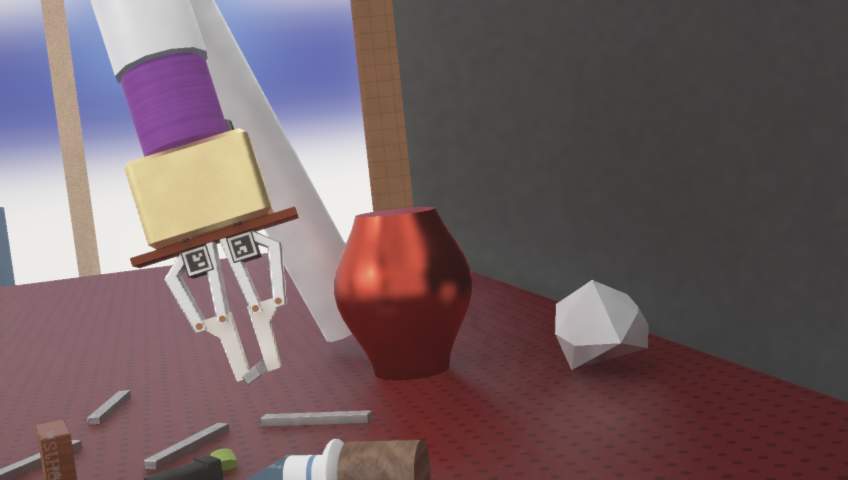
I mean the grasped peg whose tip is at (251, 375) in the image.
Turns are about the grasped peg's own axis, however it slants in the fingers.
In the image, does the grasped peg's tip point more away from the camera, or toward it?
toward
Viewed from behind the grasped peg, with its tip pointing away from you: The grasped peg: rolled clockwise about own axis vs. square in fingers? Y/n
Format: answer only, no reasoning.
yes
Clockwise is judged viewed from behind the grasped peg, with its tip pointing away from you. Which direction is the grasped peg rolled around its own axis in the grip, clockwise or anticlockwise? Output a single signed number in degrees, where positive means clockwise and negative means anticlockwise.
18
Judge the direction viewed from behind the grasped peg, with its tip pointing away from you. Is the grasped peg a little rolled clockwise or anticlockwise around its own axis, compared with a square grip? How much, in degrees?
clockwise, 18°
